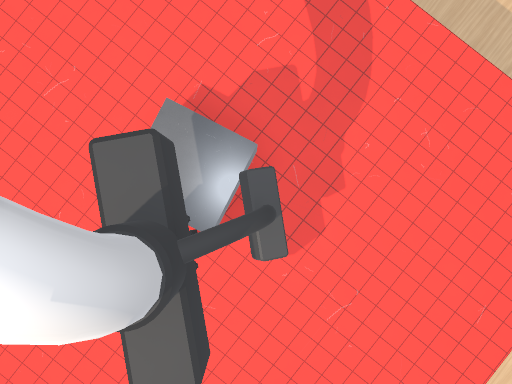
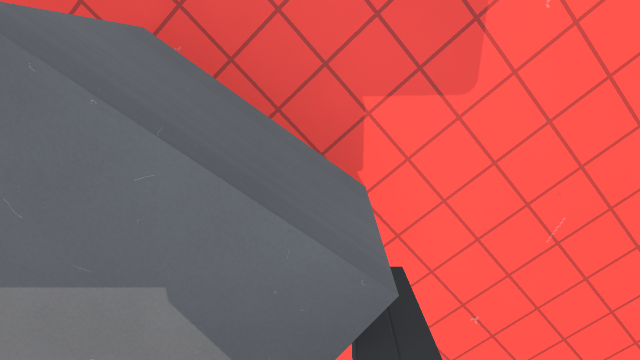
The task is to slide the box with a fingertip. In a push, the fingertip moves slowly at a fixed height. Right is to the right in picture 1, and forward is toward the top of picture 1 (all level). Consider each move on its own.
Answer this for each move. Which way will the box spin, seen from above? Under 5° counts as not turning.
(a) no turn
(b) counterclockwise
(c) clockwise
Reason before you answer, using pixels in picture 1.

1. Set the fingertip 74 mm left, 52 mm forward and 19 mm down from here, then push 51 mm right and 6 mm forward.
Center of mass: [192, 168]
Path: [116, 186] to [167, 180]
Looking along the push, its line passes 7 mm right of the center of mass.
Pushing on the right turns it counterclockwise.
Answer: b

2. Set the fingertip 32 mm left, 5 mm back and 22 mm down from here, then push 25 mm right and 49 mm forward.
Center of mass: [192, 168]
Path: [159, 242] to [184, 194]
Looking along the push, its line passes 2 mm right of the center of mass.
That leaves almost no lever to turn it.
Answer: a

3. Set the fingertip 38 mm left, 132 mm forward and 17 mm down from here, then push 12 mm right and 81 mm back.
Center of mass: [192, 168]
Path: [152, 106] to [164, 187]
Looking along the push, its line passes 33 mm right of the center of mass.
Pushing on the right turns it counterclockwise.
Answer: b

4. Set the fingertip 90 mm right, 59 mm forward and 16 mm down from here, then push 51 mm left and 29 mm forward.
Center of mass: [192, 168]
Path: [279, 179] to [228, 150]
Looking along the push, its line passes 35 mm right of the center of mass.
Pushing on the right turns it counterclockwise.
Answer: b

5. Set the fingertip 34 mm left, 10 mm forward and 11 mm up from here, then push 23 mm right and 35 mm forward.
Center of mass: [192, 168]
Path: [150, 229] to [174, 193]
The line of the push goes through the center of mass.
That leaves almost no lever to turn it.
Answer: a

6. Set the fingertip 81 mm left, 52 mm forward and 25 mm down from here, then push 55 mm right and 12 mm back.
Center of mass: [192, 168]
Path: [111, 185] to [164, 197]
Looking along the push, its line passes 34 mm right of the center of mass.
Pushing on the right turns it counterclockwise.
Answer: b
